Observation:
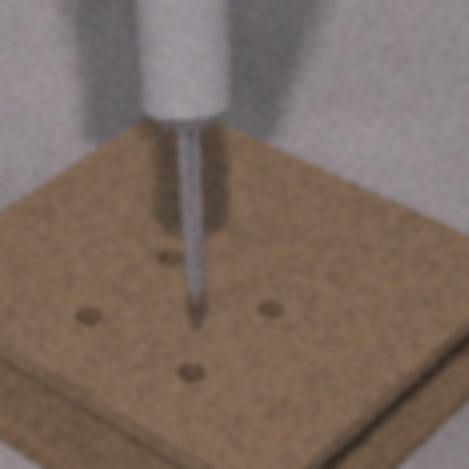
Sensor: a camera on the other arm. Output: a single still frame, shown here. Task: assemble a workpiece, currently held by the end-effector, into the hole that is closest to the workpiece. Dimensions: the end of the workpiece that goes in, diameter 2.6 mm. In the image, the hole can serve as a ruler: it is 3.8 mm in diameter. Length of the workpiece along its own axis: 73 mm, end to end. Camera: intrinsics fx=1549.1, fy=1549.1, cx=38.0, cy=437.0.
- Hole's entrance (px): (190, 372)
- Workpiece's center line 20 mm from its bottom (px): (189, 152)
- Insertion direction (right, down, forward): [0.02, 0.72, 0.69]
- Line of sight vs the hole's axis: 48.8 degrees
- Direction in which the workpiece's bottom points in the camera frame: [0.09, 0.88, 0.47]
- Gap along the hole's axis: 10.6 mm
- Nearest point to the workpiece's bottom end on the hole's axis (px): (194, 309)
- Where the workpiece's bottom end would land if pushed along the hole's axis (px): (192, 369)
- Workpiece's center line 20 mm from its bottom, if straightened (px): (205, 172)
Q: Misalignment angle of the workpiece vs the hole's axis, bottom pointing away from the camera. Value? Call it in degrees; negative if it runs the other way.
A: -15.0
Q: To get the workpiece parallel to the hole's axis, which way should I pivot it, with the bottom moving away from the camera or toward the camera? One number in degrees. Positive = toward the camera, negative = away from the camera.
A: -15.0
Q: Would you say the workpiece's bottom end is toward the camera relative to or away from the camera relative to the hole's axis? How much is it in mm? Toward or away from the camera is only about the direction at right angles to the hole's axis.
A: 0.7 mm away
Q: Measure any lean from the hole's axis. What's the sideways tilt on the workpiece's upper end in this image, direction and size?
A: Left, 5.9°
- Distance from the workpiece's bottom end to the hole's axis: 0.7 mm
